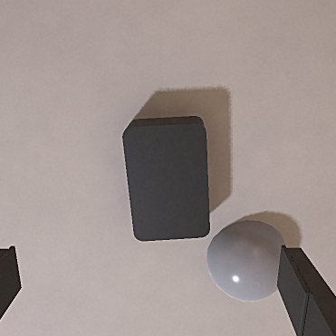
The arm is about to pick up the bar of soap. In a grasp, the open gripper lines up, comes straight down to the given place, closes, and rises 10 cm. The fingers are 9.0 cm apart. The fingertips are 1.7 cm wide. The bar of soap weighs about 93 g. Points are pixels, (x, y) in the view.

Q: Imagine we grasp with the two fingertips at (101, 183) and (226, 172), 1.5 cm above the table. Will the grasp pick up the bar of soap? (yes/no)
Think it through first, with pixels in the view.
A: Way in: clear.
The fingers overlap it by 1.1 cm from their tips.
Width at the pads: 5.4 cm
Once gripped, the pads press on it head-on.
Weight: about 93 g
Center of mass: (169, 178), 0.2 cm horizontally from the middle of where it's gripped
The pads can hold that.
Answer: yes
